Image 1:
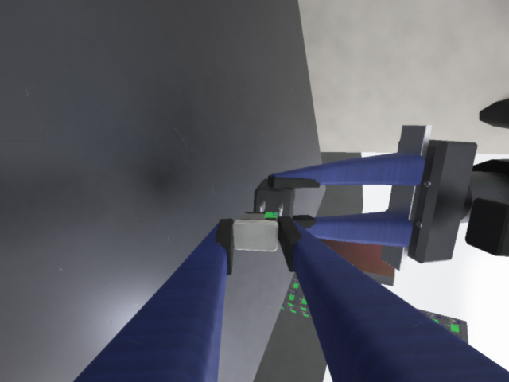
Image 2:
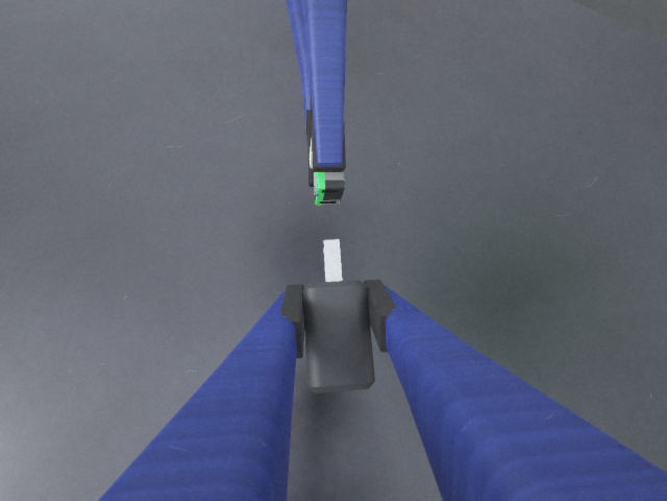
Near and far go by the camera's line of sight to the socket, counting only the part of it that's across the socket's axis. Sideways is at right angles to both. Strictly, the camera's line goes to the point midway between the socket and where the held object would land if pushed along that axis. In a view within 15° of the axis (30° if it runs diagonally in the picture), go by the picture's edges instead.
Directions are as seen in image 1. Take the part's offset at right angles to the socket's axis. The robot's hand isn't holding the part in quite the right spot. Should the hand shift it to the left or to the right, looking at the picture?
It should shift it to the left.
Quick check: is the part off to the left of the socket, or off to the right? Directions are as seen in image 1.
It's off to the right.
